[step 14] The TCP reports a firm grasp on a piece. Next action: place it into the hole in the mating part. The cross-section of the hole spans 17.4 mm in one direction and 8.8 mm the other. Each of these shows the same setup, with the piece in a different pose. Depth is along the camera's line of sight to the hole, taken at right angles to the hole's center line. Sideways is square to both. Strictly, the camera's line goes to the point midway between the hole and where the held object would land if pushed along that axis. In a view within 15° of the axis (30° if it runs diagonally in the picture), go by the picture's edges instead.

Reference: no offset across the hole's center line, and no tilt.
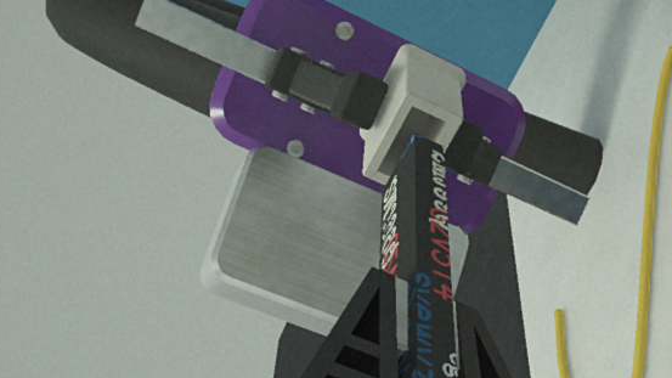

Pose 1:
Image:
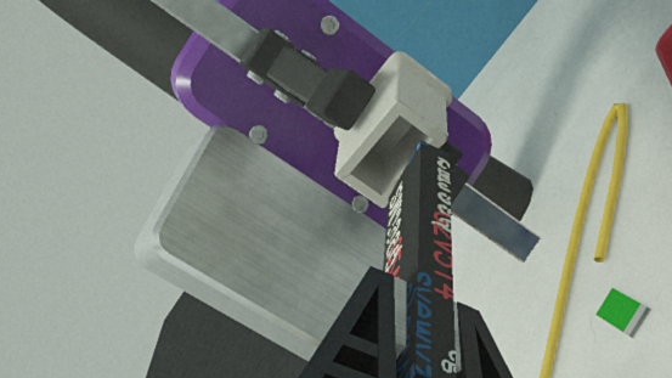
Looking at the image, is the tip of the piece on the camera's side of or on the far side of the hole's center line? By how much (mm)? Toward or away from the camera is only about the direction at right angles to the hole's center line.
Far side, 2.7 mm
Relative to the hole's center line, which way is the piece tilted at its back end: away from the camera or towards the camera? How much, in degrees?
Towards, 1°
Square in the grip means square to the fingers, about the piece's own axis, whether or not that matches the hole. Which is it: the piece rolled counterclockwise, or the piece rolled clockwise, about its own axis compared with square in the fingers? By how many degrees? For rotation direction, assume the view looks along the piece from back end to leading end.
0°
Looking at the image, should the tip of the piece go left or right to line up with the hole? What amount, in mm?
Left, 6.0 mm
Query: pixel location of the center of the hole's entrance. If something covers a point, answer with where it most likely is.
(390, 156)
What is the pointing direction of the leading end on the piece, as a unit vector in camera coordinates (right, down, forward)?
[0.03, -0.60, 0.80]

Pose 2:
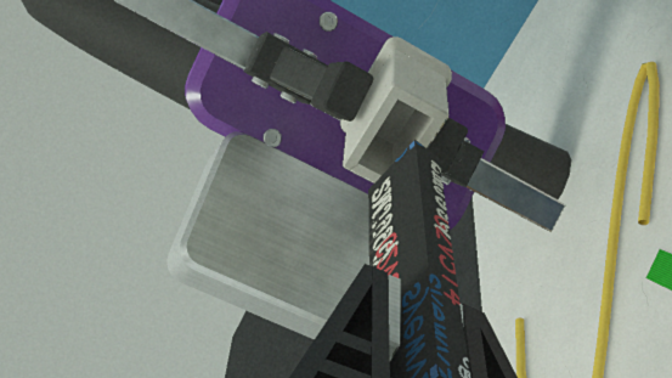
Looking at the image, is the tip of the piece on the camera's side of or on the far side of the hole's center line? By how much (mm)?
Far side, 3.9 mm
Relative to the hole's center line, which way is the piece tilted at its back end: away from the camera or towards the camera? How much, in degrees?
Towards, 1°
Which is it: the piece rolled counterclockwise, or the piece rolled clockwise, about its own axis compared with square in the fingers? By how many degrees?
Clockwise, 14°
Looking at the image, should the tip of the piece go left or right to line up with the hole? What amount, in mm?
Left, 1.8 mm
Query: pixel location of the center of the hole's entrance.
(394, 141)
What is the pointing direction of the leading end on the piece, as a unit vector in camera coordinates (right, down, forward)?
[-0.03, -0.60, 0.80]

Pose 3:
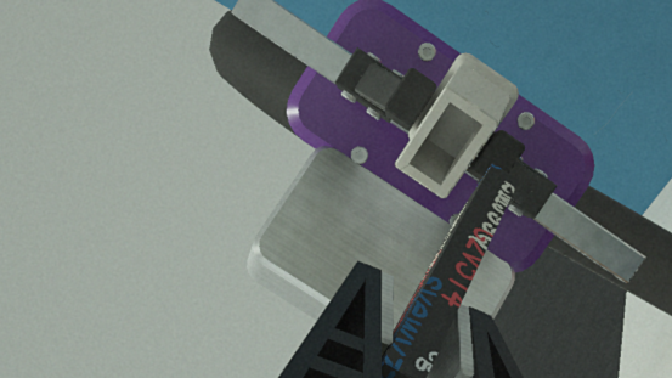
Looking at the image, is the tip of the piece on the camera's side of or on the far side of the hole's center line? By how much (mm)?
Far side, 2.3 mm
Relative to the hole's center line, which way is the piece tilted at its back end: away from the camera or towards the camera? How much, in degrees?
Away, 2°
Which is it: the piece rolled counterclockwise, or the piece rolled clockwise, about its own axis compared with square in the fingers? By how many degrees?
0°
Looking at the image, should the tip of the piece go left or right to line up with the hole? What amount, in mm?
Left, 13.4 mm
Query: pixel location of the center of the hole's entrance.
(445, 144)
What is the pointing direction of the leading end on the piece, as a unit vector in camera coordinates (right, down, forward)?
[0.29, -0.52, 0.81]

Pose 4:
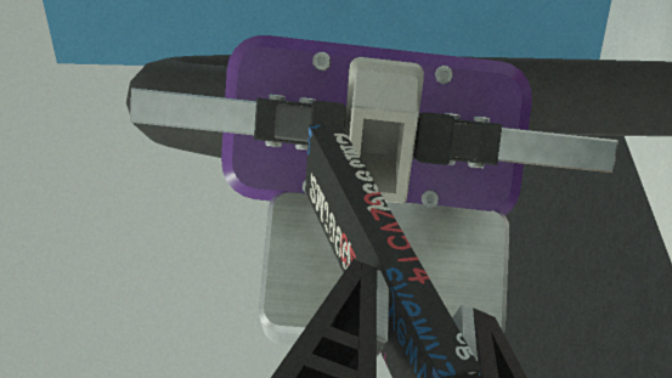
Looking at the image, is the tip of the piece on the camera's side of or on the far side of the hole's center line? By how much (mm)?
Camera's side, 3.7 mm
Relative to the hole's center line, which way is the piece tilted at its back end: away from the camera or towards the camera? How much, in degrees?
Away, 1°
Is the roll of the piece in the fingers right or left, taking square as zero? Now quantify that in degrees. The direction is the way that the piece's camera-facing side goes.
Left, 21°
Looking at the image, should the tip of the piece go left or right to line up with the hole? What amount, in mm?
Right, 12.2 mm
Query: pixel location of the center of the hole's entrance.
(380, 157)
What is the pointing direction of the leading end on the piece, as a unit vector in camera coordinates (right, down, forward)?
[-0.32, -0.63, 0.71]

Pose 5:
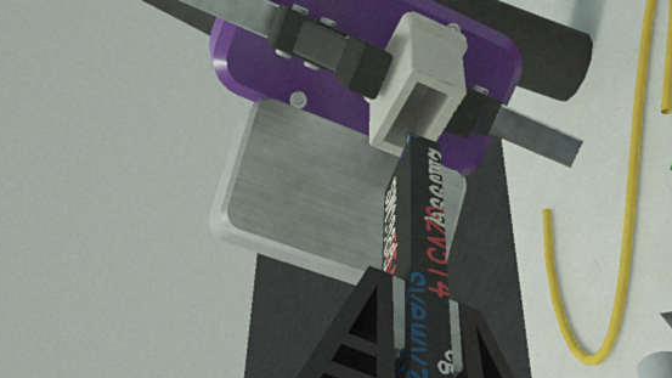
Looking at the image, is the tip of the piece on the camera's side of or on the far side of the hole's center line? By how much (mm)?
Camera's side, 2.1 mm
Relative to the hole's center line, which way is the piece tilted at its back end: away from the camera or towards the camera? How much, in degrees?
Towards, 8°
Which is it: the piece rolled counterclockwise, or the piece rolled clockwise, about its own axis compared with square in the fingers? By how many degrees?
Counterclockwise, 6°
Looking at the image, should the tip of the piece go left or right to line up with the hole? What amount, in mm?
Right, 1.6 mm
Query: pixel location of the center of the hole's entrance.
(416, 119)
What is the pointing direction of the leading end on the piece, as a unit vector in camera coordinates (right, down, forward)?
[0.01, -0.62, 0.78]

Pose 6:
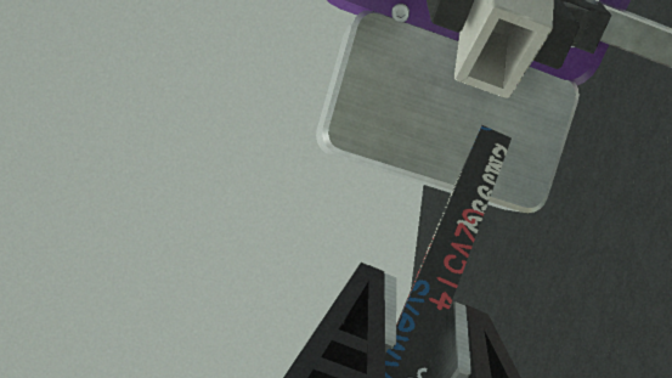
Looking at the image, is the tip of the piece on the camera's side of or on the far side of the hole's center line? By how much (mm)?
Far side, 4.1 mm
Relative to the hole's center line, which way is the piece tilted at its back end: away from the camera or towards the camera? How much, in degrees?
Towards, 13°
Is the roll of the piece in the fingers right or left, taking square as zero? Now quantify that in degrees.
Left, 9°
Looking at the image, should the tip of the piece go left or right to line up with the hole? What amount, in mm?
Right, 1.5 mm
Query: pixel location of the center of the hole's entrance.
(501, 55)
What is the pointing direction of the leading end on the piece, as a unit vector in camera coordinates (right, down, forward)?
[0.28, -0.66, 0.70]
